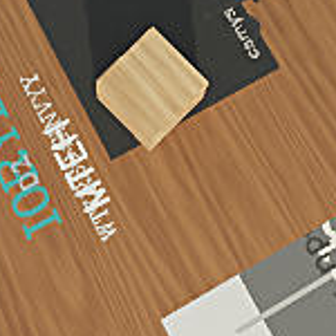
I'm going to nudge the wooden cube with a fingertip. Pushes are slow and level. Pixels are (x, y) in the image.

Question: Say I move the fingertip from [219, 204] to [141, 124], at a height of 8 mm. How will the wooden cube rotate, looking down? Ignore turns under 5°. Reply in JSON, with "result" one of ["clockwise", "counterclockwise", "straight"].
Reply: {"result": "clockwise"}
